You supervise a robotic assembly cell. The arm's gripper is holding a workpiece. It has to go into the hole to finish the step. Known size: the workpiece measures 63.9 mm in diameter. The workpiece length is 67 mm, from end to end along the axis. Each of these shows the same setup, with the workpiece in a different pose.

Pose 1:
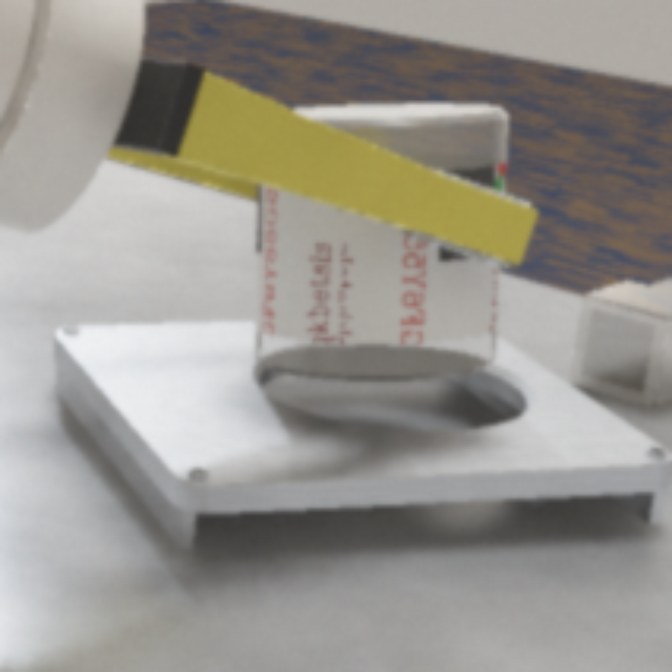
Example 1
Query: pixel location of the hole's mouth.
[392, 383]

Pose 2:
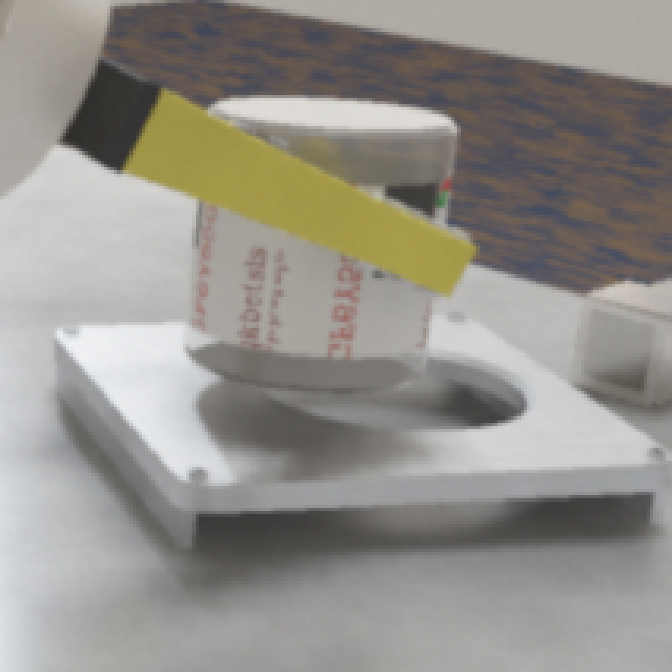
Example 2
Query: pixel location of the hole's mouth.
[392, 383]

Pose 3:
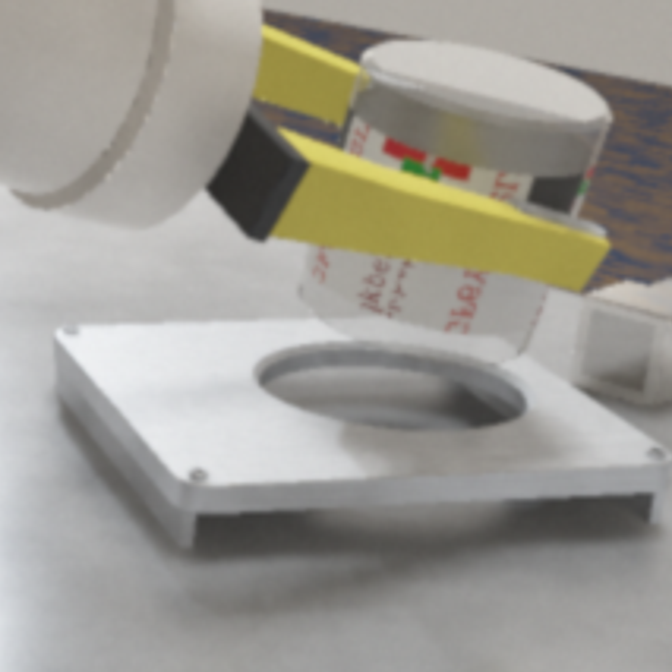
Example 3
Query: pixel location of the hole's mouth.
[392, 383]

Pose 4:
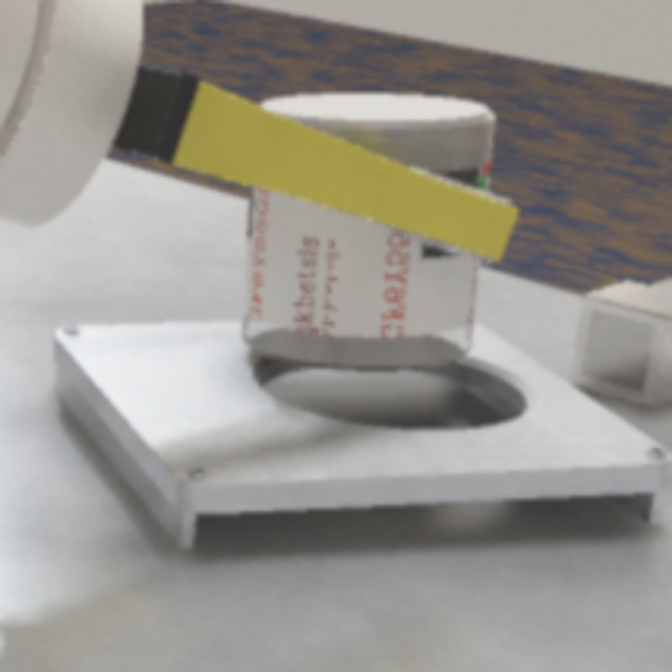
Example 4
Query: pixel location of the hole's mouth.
[392, 383]
